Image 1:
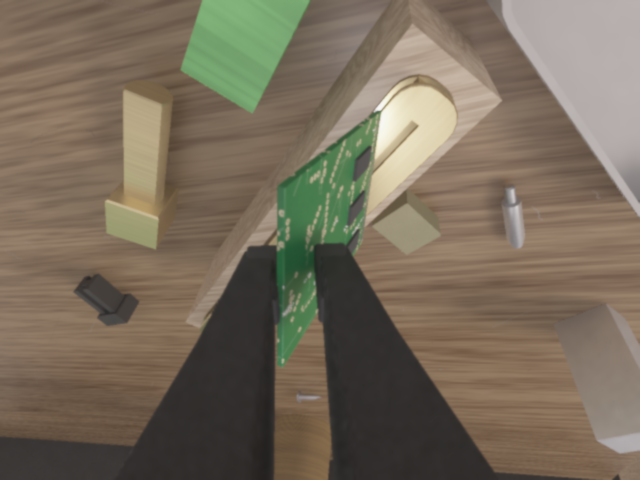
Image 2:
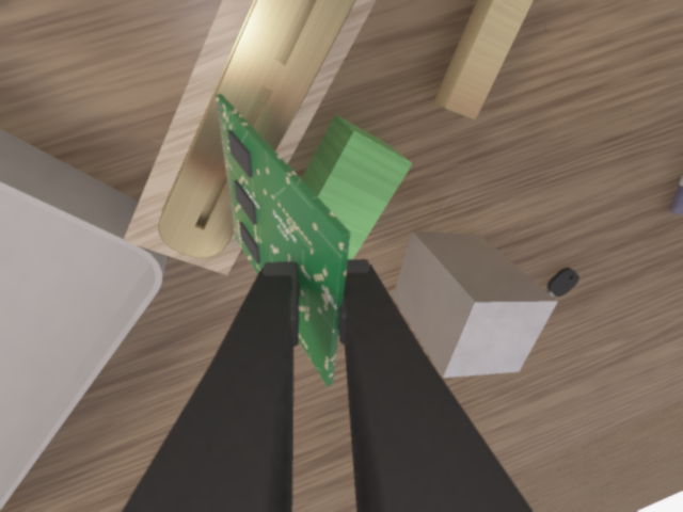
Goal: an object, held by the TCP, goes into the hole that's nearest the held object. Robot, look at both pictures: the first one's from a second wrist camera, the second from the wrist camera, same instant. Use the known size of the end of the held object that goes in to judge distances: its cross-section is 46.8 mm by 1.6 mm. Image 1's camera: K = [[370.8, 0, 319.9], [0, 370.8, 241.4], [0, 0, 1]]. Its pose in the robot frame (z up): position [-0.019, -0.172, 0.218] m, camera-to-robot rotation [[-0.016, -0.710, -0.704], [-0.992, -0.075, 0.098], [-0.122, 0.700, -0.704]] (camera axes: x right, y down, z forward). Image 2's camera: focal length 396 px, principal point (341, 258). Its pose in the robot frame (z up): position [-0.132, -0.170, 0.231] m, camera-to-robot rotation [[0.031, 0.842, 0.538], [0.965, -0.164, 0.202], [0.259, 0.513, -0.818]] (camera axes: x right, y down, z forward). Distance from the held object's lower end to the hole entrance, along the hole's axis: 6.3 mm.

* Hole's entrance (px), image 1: (366, 175)
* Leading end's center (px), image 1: (369, 182)
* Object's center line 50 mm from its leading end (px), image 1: (304, 262)
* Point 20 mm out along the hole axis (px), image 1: (364, 212)
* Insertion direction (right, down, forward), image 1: [0.12, -0.70, 0.70]
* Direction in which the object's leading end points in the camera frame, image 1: [0.40, -0.49, 0.78]
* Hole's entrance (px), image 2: (231, 163)
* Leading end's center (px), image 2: (229, 175)
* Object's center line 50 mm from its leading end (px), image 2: (310, 288)
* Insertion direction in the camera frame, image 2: [-0.26, -0.51, 0.82]
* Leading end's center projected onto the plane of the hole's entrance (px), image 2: (228, 168)
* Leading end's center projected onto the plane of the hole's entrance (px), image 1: (369, 171)
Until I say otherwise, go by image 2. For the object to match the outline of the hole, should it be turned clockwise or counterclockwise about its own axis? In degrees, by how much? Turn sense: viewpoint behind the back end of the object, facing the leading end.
Clockwise, 32°
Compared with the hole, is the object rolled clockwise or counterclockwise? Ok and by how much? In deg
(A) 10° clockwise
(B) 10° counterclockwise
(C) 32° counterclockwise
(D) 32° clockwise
C
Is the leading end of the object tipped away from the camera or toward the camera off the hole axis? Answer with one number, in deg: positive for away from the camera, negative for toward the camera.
-11
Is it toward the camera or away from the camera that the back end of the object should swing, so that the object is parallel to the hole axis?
Toward
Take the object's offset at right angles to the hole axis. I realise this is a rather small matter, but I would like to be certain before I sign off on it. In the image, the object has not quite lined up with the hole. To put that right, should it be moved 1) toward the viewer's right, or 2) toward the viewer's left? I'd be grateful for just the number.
1
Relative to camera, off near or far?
Far
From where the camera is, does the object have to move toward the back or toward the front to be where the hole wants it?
front
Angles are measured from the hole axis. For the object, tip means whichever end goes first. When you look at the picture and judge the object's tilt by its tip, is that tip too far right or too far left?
The tip is too far left.
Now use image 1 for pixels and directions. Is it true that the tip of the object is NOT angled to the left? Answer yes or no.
yes
